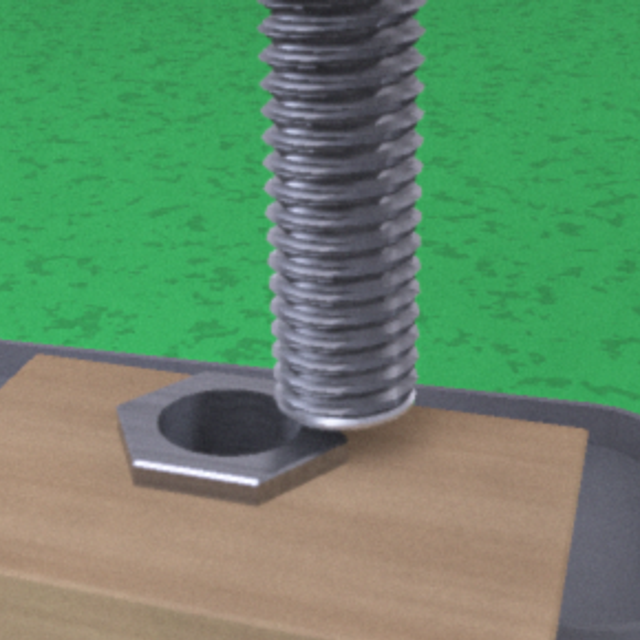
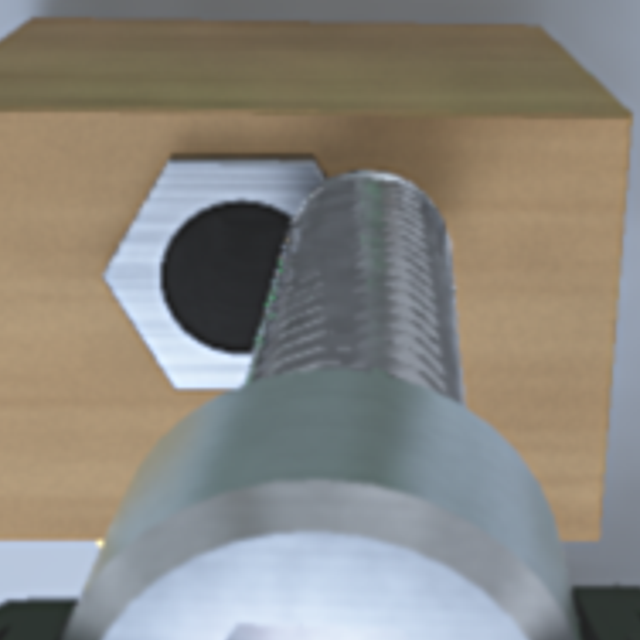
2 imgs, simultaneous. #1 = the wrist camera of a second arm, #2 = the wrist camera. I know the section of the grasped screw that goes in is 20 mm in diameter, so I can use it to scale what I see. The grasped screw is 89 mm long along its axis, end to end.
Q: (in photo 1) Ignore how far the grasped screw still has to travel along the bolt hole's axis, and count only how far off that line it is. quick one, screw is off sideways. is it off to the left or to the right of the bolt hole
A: to the right

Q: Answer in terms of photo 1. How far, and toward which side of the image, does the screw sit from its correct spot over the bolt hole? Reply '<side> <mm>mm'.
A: right 16.2mm

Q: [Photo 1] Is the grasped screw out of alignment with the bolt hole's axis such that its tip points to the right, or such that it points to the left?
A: Right

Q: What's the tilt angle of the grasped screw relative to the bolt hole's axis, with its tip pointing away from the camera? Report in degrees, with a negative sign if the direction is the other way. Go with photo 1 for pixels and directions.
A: -1

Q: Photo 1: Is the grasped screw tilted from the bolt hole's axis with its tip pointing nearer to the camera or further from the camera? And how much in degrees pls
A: Nearer, 1 degree
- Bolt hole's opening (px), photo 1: [229, 421]
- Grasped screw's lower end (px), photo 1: [345, 400]
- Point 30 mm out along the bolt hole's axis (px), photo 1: [230, 213]
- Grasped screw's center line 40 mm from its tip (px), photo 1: [341, 105]
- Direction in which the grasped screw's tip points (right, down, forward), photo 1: [0.09, 0.85, 0.52]
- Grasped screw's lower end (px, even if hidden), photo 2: [368, 246]
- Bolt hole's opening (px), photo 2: [242, 279]
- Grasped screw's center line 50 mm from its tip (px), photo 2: [350, 432]
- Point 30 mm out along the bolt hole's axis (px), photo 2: [226, 378]
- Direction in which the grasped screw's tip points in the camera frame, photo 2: [0.03, -0.28, 0.96]
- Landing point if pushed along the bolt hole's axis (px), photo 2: [368, 238]
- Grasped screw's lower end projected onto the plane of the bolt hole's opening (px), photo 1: [344, 419]

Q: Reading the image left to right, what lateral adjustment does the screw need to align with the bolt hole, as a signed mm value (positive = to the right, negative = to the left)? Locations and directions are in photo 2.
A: -15.3 mm

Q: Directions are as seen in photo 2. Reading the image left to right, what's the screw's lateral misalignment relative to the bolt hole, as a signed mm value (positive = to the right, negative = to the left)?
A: +15.3 mm
